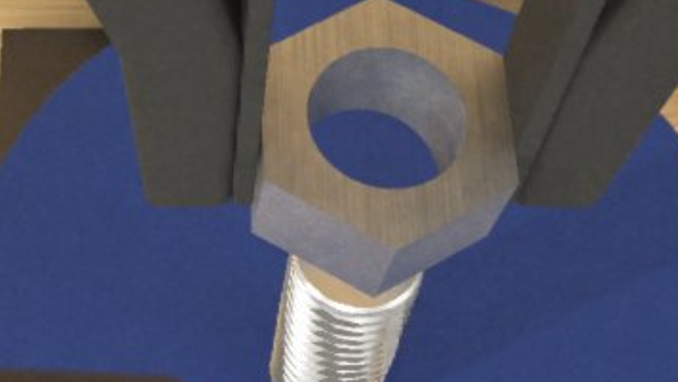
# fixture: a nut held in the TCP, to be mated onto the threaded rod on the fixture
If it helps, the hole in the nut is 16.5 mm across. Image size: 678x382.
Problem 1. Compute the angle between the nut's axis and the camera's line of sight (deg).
28 degrees

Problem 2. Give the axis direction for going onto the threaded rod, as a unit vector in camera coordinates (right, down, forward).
[0.00, 0.51, 0.86]

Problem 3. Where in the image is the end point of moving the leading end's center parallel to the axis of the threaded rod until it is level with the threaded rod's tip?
[353, 218]

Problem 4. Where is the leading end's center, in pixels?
[364, 174]

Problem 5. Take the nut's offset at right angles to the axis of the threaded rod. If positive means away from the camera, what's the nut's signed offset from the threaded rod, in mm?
+4.1 mm

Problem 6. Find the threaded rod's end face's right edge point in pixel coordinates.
[419, 267]

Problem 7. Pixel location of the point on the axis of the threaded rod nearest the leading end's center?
[369, 208]

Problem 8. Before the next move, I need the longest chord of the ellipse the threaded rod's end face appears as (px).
126 px

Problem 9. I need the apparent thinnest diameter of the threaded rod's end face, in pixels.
108 px

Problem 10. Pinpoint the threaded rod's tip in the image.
[358, 251]

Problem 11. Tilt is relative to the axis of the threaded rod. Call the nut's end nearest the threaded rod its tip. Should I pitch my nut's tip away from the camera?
No.

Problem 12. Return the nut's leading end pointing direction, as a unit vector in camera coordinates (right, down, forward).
[-0.03, 0.43, 0.90]

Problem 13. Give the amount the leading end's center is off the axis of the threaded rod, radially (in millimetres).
4.4 mm
